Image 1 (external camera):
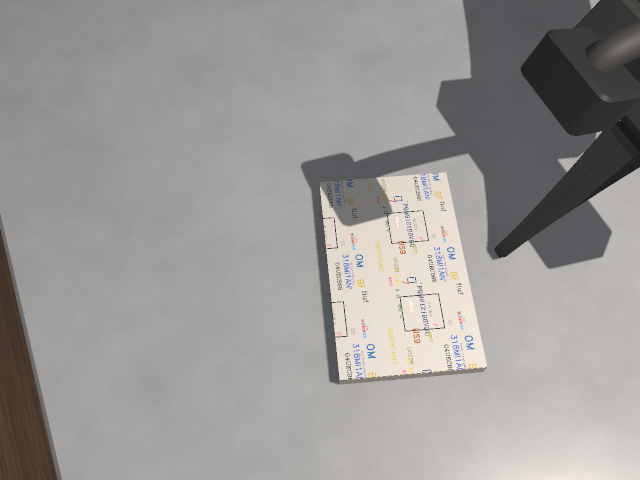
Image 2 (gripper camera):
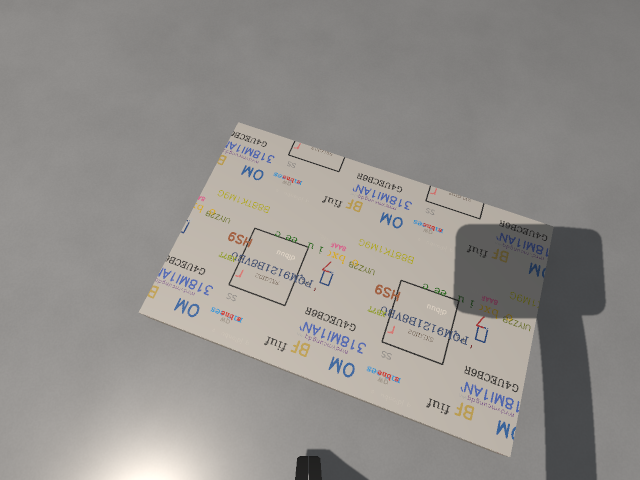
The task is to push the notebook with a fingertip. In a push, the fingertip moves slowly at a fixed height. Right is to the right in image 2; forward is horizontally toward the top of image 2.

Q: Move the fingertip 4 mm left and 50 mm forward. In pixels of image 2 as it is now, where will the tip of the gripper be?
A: (300, 324)

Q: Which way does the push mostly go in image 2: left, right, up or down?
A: up

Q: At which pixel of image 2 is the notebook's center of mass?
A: (354, 271)

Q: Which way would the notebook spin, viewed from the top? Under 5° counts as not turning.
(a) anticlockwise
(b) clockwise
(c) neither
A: b

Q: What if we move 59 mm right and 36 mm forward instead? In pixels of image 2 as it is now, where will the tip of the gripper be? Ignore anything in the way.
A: (458, 361)
